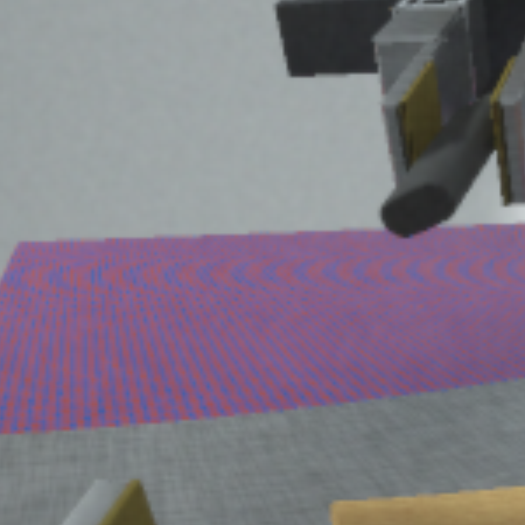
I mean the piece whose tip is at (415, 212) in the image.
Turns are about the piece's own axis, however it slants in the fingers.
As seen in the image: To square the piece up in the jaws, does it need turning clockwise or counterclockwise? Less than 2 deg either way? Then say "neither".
Clockwise
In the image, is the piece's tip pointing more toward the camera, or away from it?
Toward
